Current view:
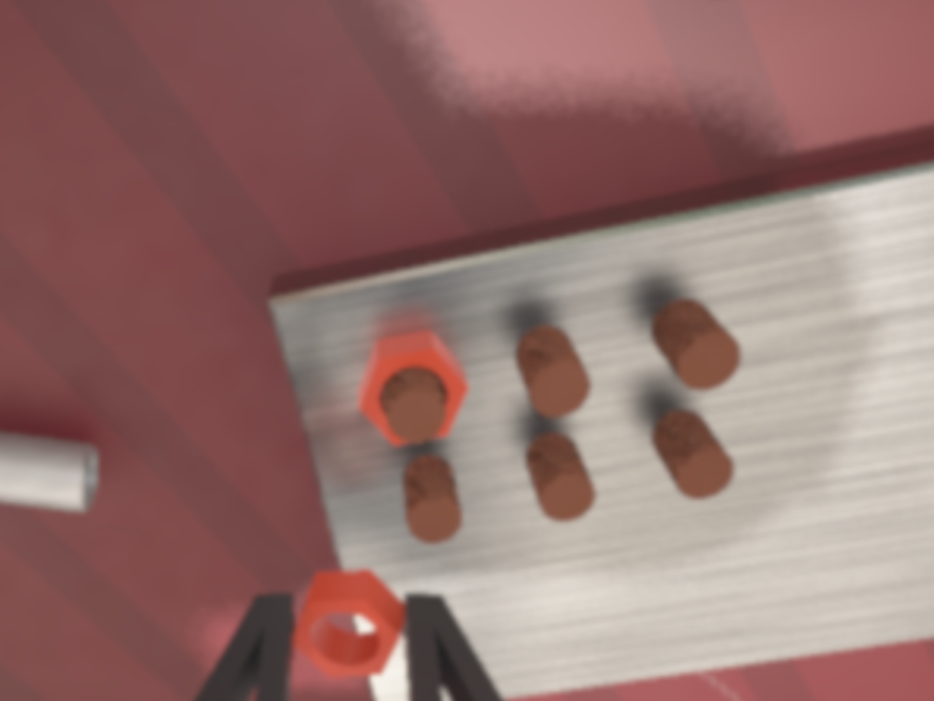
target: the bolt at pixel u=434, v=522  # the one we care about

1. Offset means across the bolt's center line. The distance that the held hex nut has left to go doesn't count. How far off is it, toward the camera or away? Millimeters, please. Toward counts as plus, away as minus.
-4.9 mm
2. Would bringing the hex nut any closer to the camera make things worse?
No
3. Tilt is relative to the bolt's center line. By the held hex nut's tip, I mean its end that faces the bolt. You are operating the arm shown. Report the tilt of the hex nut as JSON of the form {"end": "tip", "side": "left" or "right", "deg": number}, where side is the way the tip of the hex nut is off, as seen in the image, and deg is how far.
{"end": "tip", "side": "right", "deg": 10}
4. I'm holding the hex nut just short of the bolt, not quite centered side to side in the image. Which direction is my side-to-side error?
Leftward.
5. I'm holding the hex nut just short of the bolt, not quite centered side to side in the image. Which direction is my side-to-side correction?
Rightward.
